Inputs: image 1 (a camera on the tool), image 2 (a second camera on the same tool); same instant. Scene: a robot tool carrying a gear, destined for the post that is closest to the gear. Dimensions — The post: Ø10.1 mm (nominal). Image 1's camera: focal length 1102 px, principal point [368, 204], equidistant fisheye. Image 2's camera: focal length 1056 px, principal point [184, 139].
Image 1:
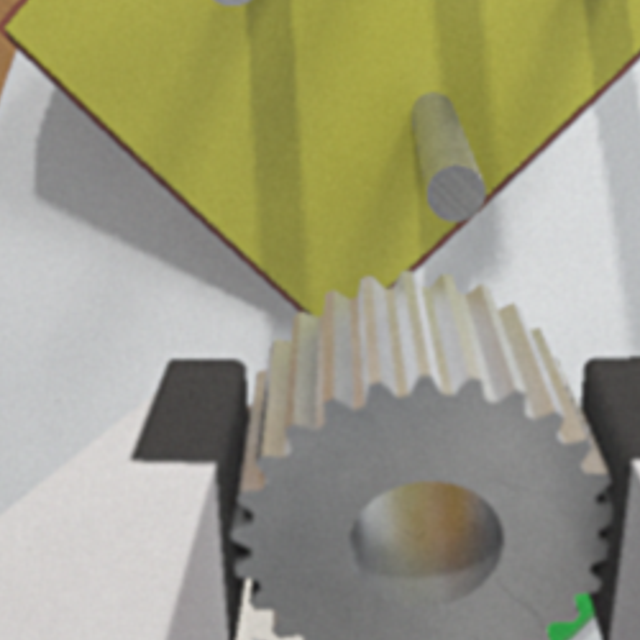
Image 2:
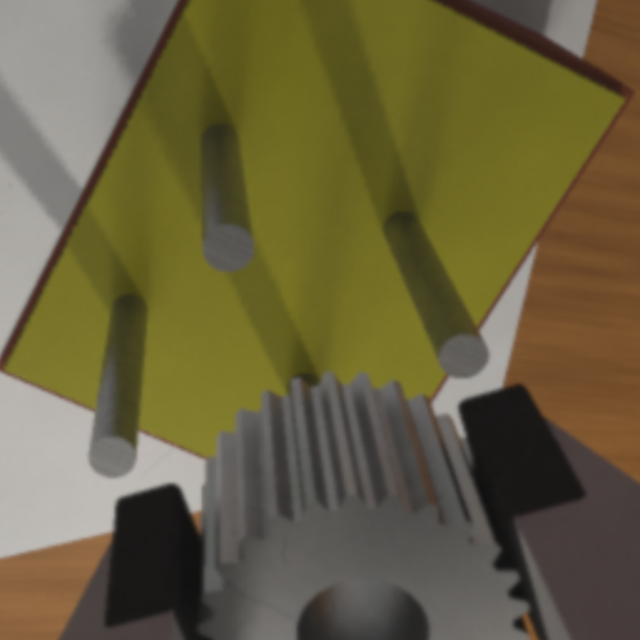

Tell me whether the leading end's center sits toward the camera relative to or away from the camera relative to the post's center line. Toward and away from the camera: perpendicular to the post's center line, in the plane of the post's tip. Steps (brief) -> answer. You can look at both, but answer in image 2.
Image 2: leading end at [338, 492], post at [228, 248]
Image 1: leading end at [409, 419], post at [456, 193]
Let g be the gap along the axis, d the offset away from image 2's camera, and s the offset to the right in image 2
s ≈ 11.0 mm
In image 2 it looks 30.3 mm out along the axis: 0.41 g + 0.91 d - 0.06 s = 30.3
In image 1 it looks 21.1 mm out along the axis: 0.29 g - 0.86 d - 0.43 s = 21.1
Solving: g = 81.3 mm, d = -2.6 mm
So: Toward
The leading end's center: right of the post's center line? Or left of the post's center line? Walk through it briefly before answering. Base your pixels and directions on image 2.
Leading end at [338, 492], post at [228, 248]
Gap along the axis ≈ 81.1 mm
Pushed straight on, it lands at [283, 228]
Its miss has a component of 56.9 px right
Scale that way ≈ 5.16 px/mm
Offset = 56.9 / 5.16 = 11.0 mm
So: Right
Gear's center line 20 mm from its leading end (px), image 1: [424, 529]
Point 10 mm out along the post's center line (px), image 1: [461, 210]
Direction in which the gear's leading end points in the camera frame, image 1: [-0.03, -0.30, 0.95]
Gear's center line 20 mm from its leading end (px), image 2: [359, 614]
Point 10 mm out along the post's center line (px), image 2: [230, 270]
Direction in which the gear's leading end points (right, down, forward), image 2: [0.03, -0.31, 0.95]
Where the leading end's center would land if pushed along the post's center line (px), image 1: [390, 197]
